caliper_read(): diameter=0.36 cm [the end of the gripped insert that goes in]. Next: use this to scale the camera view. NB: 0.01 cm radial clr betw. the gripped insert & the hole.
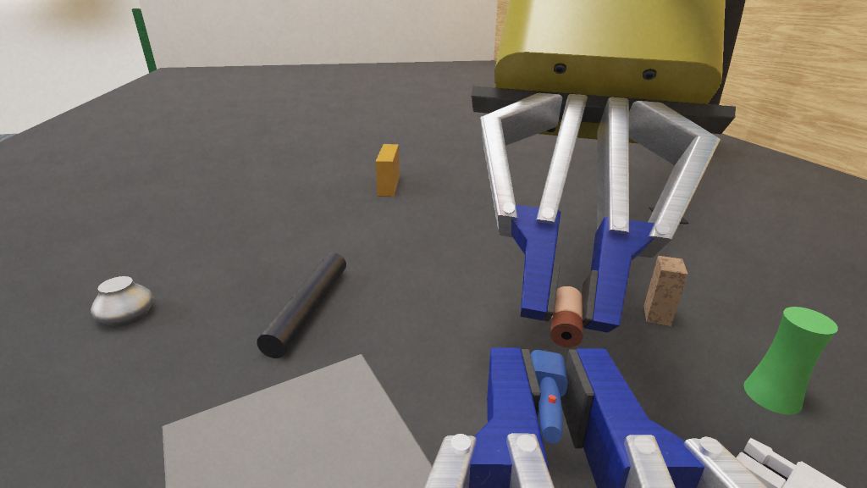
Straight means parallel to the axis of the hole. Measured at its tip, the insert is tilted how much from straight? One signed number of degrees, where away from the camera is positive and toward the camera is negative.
+21°

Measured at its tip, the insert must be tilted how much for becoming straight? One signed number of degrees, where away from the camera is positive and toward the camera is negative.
-21°

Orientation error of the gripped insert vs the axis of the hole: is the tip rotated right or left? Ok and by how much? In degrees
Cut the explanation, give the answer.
4° left

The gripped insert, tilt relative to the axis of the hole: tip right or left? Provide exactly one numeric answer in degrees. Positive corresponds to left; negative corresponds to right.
4

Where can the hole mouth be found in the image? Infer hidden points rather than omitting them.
(566, 335)

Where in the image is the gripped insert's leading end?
(546, 353)

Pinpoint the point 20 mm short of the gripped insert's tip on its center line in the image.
(547, 379)

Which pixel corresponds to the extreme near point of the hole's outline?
(566, 331)

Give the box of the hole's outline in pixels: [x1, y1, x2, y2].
[561, 331, 571, 339]

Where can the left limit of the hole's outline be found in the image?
(561, 335)

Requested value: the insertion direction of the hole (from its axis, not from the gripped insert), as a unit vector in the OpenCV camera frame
[0.26, -0.50, 0.82]

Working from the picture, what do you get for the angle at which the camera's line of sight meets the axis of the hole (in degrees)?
41

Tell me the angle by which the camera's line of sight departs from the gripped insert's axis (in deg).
22

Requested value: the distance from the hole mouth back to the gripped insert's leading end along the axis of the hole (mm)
11

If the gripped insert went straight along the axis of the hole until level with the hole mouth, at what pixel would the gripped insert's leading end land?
(547, 332)

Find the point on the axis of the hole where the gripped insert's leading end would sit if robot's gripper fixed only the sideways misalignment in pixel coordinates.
(565, 357)
